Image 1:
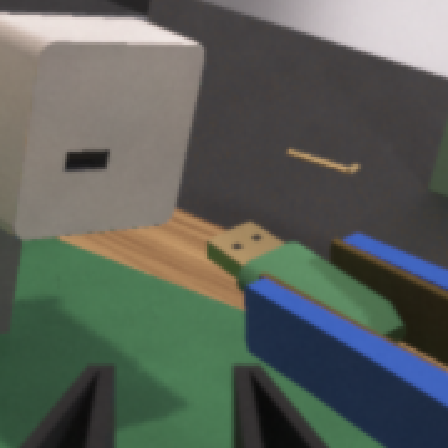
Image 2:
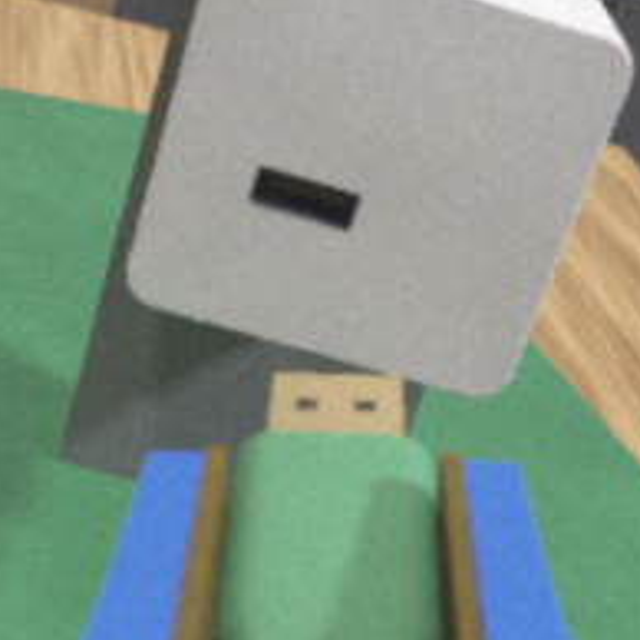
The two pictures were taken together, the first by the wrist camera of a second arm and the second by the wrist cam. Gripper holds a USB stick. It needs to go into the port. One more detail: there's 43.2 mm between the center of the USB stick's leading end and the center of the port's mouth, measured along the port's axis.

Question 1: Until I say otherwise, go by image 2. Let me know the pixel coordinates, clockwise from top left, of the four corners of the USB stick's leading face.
[272, 371], [402, 375], [400, 417], [272, 413]

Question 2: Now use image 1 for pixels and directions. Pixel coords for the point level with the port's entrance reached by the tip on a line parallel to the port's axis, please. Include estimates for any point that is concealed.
[101, 169]

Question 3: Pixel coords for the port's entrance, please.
[86, 161]

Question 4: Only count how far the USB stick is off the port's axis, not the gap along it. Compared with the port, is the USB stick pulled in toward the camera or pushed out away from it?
Pushed out

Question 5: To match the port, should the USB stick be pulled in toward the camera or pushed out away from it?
Pulled in

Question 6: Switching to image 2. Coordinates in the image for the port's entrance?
[304, 199]

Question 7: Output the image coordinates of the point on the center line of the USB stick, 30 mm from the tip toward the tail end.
[329, 591]

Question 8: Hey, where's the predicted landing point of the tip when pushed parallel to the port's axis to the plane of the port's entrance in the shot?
[337, 228]

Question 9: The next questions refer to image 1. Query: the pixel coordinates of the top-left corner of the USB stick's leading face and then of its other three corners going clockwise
[206, 239], [250, 220], [249, 238], [205, 258]

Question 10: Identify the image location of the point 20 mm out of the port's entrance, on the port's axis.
[142, 191]

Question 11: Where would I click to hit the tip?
[227, 239]

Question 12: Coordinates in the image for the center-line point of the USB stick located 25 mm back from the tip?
[313, 296]

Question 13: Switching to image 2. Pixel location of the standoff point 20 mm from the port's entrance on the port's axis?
[301, 264]

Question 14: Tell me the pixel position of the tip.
[337, 394]

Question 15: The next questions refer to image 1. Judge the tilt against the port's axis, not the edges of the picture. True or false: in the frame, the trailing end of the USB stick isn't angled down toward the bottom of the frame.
False

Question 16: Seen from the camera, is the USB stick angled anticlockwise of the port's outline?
Yes

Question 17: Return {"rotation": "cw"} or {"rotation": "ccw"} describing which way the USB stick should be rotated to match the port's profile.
{"rotation": "cw"}

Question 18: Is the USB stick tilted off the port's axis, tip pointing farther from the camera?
No

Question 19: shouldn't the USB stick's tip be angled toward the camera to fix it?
no
